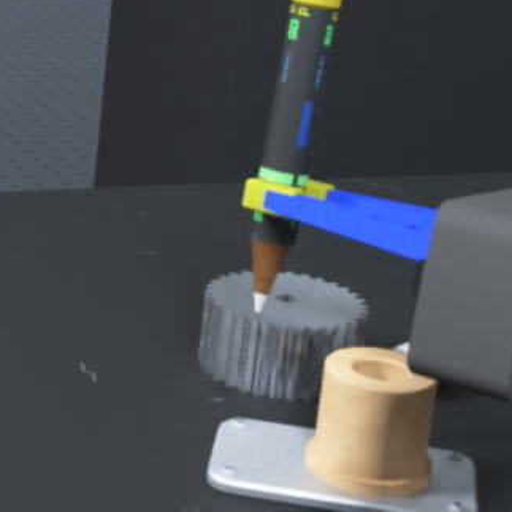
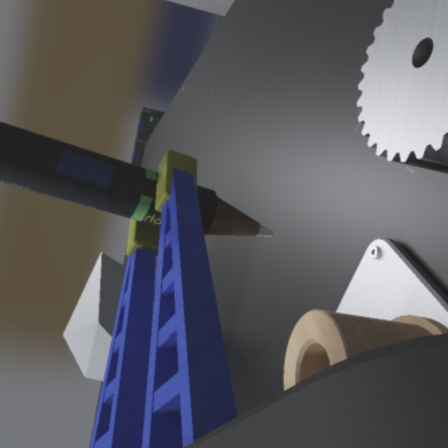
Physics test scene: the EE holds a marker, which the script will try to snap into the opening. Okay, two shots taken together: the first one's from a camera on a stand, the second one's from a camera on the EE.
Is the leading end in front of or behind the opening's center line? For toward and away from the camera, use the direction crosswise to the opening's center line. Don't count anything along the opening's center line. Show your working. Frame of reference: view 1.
View 1: leading end at (258, 311), opening at (381, 368)
View 2: leading end at (272, 234), opening at (312, 377)
Let g be the gap along the axis, d the offset away from view 1's camera, and s the offset to the right in view 1
s ≈ -35.0 mm
In view 1 it looks 10.1 mm out along the axis: 0.93 g + 0.37 d + 0.01 s = 10.1
In view 2 it looks -35.7 mm across the axis (down is positive): -0.7 d + 0.71 s = -35.7
Solving: g = 5.1 mm, d = 15.5 mm
Answer: Behind
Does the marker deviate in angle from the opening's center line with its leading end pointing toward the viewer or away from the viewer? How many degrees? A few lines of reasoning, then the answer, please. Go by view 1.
If it were straight, the marker would be seen about 70° from end-on
It's seen about 78° from end-on
Its rear end leans 78 - 70 = 8° away from the viewer, so its leading end points toward the viewer
Answer: 8° toward
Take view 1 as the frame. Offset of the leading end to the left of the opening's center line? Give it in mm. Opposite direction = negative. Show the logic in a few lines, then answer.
Leading end at (258, 311), opening at (381, 368)
Gap along the axis ≈ 5.3 mm
Pushed straight in, it lands at (255, 329)
Its miss has a component of 129.6 px to the left
Scale that way ≈ 3.7 px/mm
Offset = 129.6 / 3.7 = 35.0 mm
Answer: 35.0
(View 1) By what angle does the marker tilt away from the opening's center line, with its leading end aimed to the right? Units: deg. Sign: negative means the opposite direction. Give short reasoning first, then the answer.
Leading end at (258, 311)
50 mm back along its center line: (291, 135)
If it were straight, that would be at (278, 138)
The difference has a component of 11.0 px to the right
At about 3.68 px/mm, that's 11.0 / 3.68 = 3.0 mm
Its rear end leans asin(3.0 / 50) = 3° that way, so its leading end points to the left
Answer: -3
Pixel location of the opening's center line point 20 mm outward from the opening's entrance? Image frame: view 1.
(391, 298)
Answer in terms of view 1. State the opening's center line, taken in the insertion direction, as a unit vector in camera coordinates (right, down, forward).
[-0.09, 0.97, 0.23]
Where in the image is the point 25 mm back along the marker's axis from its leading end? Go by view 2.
(191, 209)
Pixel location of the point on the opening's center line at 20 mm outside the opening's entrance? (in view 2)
(228, 367)
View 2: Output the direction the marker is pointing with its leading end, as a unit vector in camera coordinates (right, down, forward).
[0.91, 0.29, 0.30]
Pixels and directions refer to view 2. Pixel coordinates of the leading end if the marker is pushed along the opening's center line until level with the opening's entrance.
(289, 237)
